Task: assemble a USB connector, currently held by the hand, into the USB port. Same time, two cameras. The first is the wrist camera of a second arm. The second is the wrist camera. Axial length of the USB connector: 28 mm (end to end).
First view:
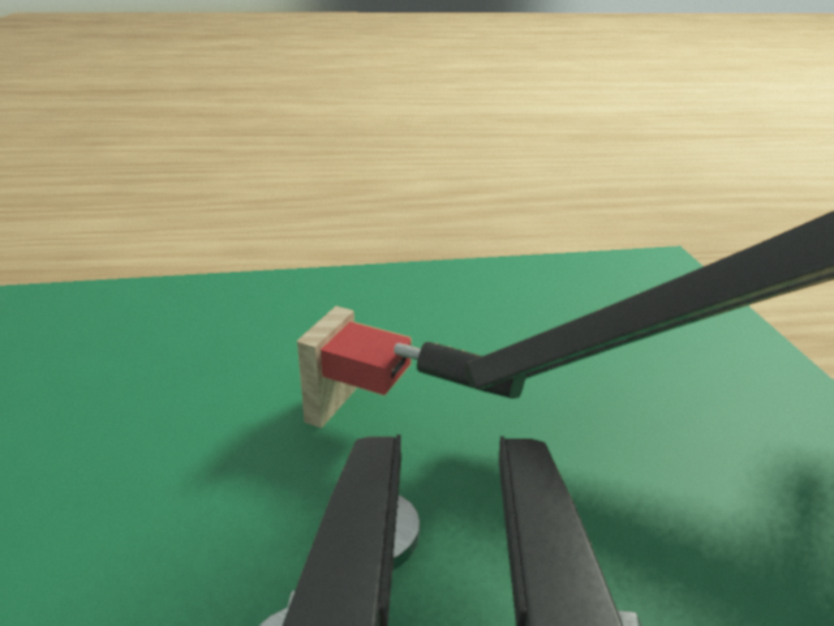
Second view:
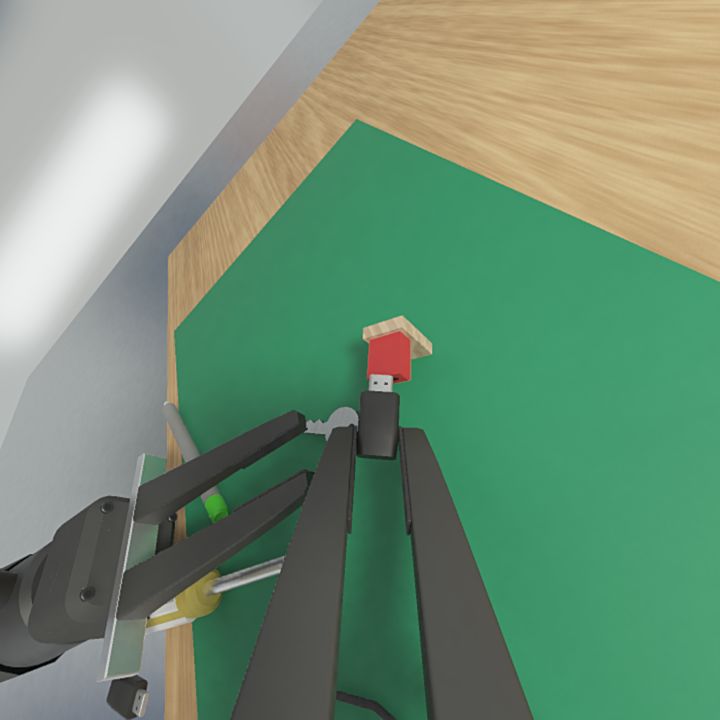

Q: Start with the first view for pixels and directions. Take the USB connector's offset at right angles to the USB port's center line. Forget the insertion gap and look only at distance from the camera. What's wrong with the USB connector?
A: Too close to the camera.

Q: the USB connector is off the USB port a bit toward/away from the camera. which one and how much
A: toward, 2.9 mm

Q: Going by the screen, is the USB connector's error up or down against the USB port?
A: The error is up on the screen.

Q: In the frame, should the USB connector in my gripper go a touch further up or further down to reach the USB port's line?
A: down

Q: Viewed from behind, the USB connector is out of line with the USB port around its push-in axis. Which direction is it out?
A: Clockwise
